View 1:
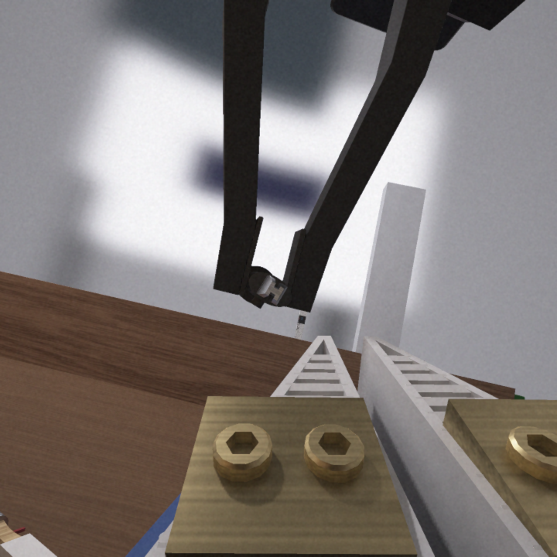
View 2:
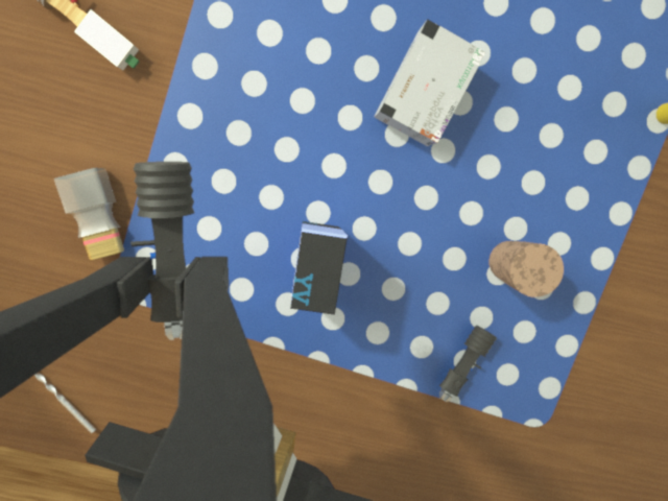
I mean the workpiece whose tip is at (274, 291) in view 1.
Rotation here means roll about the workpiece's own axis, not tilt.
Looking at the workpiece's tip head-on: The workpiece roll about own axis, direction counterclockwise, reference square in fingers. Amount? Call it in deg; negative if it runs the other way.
-17
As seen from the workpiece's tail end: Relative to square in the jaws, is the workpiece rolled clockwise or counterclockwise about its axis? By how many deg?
counterclockwise, 17°
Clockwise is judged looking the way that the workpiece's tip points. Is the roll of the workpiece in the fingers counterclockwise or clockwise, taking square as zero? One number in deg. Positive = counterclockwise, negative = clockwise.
17
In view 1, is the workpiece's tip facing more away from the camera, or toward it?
toward
